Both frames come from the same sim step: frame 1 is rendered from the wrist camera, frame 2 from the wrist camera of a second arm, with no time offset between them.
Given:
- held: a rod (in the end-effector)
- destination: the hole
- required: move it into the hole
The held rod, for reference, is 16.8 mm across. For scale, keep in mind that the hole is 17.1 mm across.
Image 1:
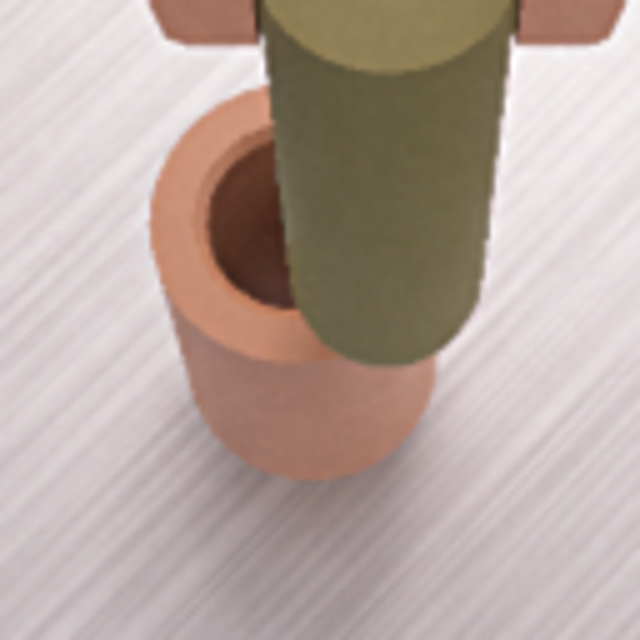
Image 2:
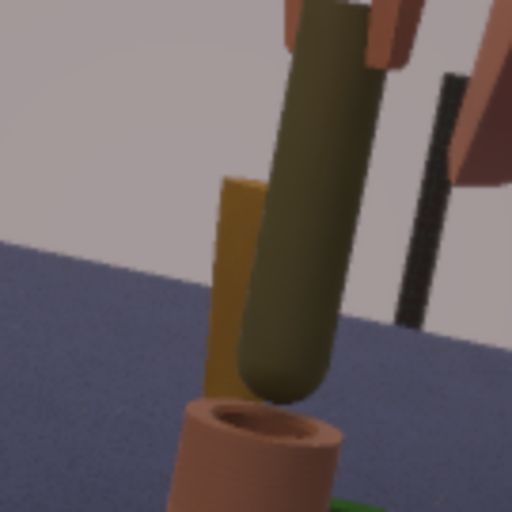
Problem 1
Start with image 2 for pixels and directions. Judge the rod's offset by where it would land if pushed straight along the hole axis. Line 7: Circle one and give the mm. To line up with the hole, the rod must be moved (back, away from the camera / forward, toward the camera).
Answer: Forward, toward the camera, 11.5 mm
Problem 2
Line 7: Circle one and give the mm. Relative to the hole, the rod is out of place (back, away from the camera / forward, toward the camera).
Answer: Back, away from the camera, 11.5 mm
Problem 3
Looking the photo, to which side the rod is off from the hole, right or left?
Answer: Right
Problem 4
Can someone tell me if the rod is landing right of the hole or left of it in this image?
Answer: It's landing right of it.
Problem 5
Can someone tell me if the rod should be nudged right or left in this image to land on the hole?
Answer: It should be nudged left.
